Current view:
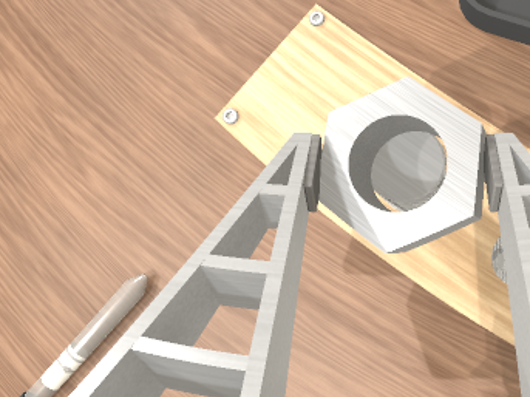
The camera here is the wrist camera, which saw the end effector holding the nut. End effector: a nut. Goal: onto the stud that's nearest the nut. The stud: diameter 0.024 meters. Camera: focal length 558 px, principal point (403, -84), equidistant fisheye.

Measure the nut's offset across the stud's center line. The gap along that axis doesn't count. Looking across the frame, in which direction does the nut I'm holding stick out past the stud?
To the right.
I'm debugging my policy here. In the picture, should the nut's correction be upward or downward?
Upward
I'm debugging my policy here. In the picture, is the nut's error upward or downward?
Downward
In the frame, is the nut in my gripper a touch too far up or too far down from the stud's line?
down
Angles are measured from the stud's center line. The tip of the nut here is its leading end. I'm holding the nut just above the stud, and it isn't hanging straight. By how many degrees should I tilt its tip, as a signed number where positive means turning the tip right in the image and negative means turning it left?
-8.7°
